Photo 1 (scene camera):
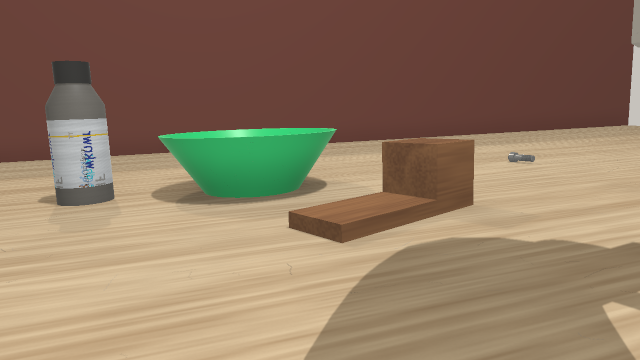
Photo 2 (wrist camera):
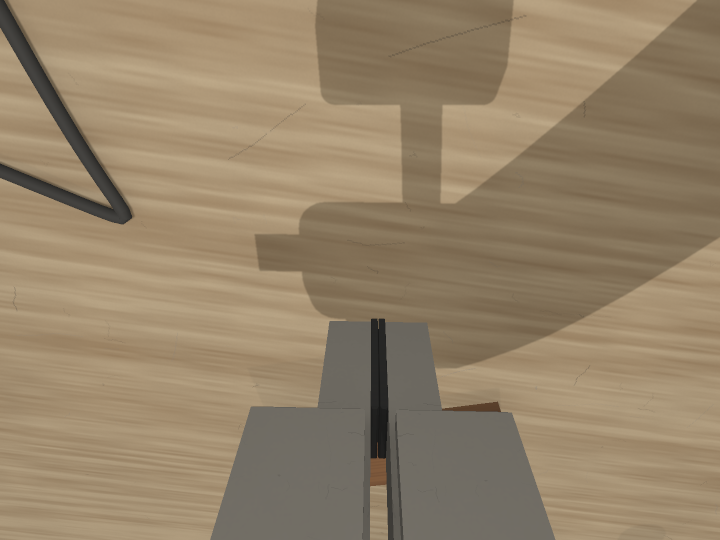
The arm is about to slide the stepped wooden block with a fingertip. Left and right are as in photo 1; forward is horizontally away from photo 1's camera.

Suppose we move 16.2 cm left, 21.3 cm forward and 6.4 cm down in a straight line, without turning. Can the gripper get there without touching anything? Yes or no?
No
